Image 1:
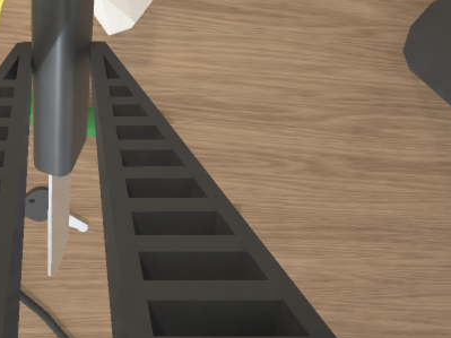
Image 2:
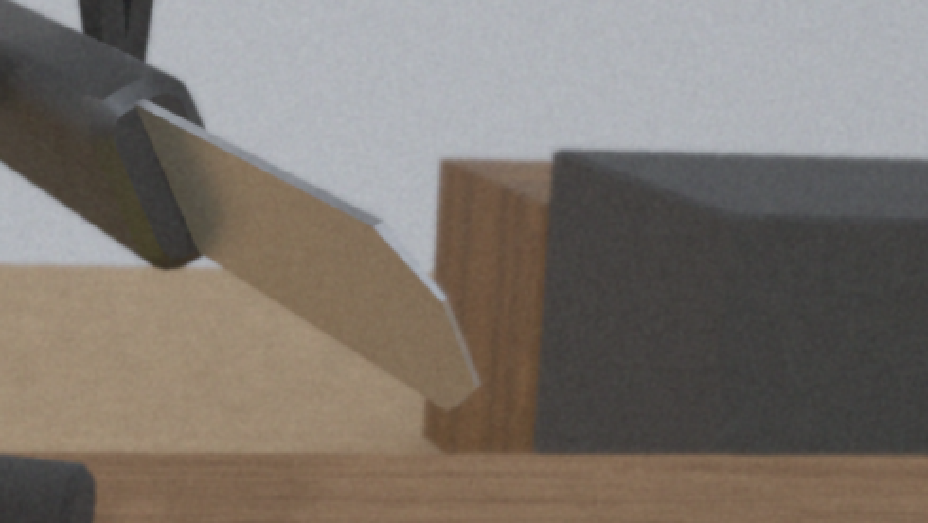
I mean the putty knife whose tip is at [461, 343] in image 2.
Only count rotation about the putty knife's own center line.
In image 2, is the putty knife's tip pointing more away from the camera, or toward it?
toward
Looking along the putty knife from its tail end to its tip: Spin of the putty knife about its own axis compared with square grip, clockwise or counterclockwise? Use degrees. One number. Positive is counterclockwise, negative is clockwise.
-20.5
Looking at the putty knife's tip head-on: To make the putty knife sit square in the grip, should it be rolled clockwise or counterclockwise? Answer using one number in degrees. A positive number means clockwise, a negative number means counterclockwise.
20.5
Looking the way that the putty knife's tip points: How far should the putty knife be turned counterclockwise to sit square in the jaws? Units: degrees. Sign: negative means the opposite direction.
20.5
